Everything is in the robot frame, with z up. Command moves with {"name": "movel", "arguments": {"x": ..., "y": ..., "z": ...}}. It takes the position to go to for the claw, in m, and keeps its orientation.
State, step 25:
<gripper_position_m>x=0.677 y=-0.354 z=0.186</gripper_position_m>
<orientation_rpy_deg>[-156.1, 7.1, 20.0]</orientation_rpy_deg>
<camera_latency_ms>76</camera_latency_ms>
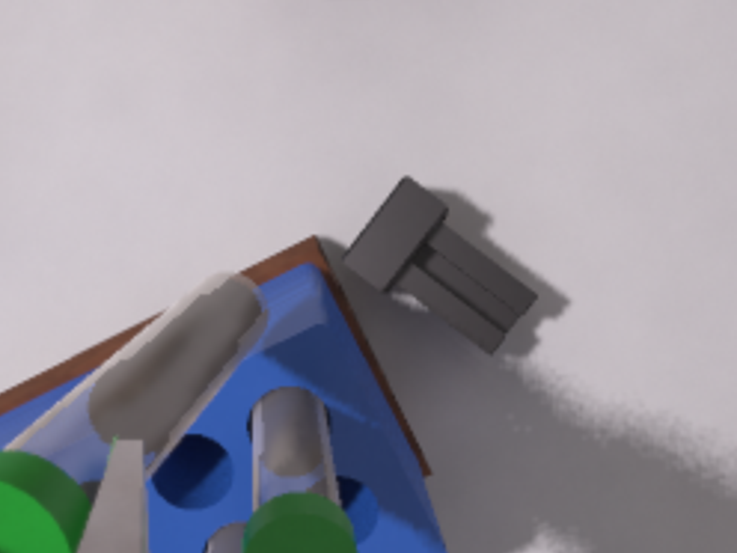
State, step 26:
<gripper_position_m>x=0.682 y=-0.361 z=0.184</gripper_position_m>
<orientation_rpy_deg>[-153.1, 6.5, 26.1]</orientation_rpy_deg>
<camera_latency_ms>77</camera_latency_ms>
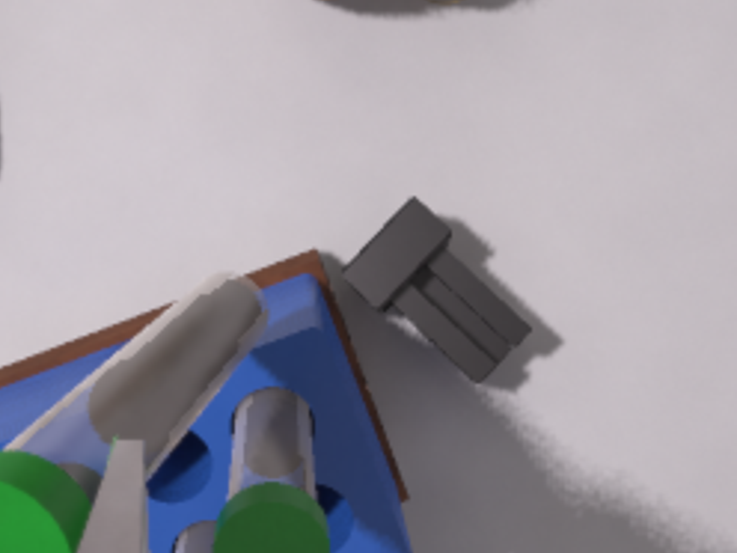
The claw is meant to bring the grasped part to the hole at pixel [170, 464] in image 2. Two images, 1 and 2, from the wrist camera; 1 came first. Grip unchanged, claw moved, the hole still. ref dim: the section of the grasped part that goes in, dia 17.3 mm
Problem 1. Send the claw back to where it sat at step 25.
{"name": "movel", "arguments": {"x": 0.677, "y": -0.354, "z": 0.186}}
